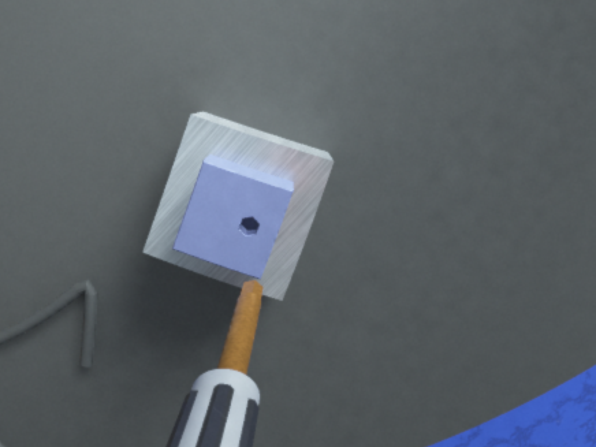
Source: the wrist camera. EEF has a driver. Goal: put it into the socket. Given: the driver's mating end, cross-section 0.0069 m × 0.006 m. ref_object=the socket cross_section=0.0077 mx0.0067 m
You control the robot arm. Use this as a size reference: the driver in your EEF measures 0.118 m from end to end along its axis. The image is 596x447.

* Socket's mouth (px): (249, 226)
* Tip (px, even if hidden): (252, 288)
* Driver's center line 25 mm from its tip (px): (243, 326)

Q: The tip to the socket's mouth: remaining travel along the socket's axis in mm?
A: Can't tell exactly when looking along the axis: probably 20 to 43 mm. A side view would help.
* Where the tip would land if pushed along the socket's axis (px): (258, 255)
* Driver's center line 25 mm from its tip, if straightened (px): (246, 318)
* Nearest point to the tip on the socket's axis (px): (240, 253)

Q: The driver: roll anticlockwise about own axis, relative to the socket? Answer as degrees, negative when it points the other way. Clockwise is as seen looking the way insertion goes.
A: 4

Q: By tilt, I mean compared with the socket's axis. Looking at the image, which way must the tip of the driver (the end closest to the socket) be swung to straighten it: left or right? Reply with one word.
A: left

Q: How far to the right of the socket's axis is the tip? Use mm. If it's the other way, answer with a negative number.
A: 3.5

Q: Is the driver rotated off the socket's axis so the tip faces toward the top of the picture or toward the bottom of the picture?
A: Up

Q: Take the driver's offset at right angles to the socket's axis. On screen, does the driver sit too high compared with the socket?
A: No

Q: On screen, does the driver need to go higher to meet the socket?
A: Yes
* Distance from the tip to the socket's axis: 12.0 mm
